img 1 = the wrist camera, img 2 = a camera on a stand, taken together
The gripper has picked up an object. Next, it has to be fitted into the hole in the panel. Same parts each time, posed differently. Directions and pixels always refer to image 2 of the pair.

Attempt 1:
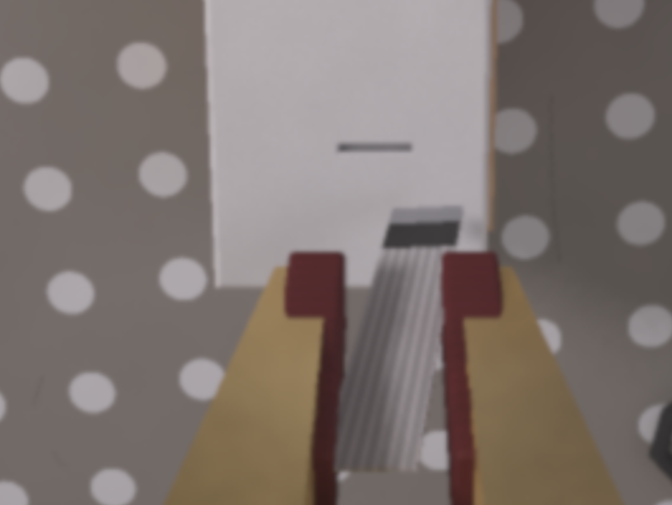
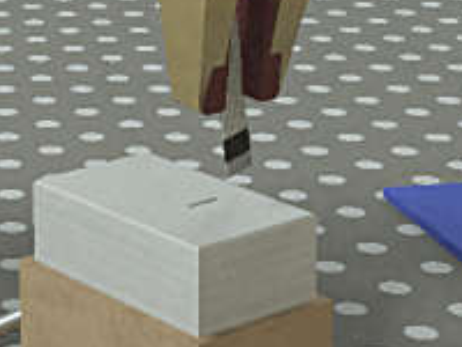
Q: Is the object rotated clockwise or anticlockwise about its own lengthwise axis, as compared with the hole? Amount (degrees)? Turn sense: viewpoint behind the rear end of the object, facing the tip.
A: Anticlockwise, 8°
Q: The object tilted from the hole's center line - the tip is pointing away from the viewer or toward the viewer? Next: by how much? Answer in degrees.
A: Away, 6°

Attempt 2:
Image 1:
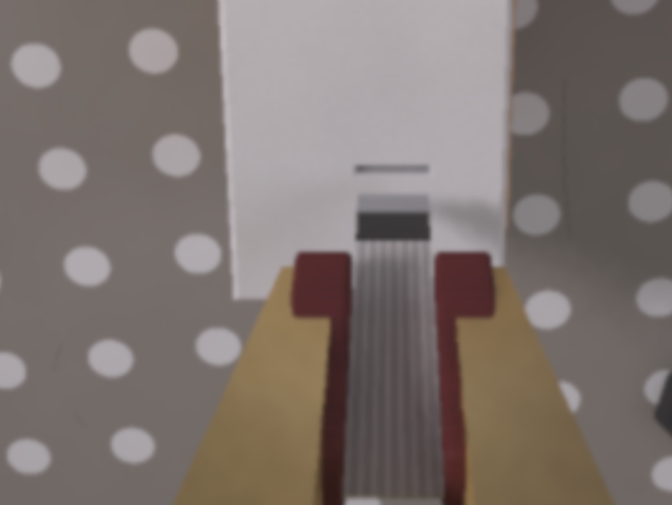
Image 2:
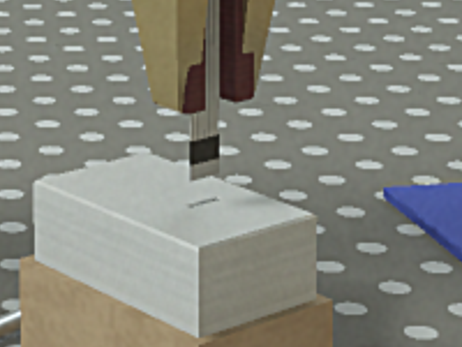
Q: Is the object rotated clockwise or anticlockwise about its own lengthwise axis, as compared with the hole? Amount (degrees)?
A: 0°
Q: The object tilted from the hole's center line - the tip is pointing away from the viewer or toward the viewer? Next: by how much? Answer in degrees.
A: 0°

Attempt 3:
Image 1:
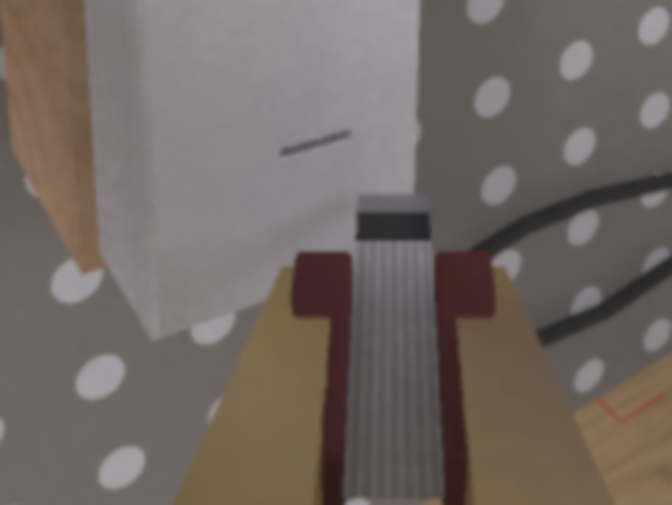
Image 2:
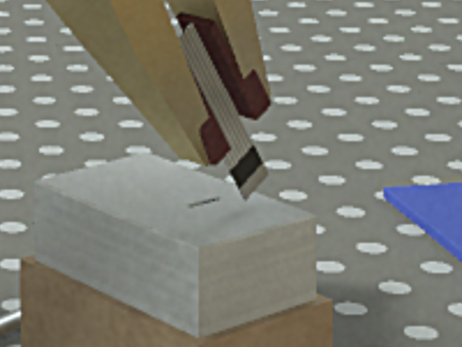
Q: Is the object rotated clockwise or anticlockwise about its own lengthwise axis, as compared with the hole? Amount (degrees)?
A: Anticlockwise, 1°
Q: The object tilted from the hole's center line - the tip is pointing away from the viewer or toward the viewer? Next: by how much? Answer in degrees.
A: Away, 23°
